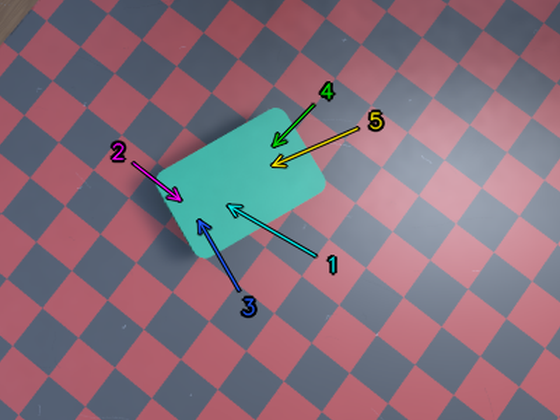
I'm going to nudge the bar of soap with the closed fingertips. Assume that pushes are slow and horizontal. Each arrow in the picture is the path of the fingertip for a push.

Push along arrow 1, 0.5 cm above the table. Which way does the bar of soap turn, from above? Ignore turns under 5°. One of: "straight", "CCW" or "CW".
CW
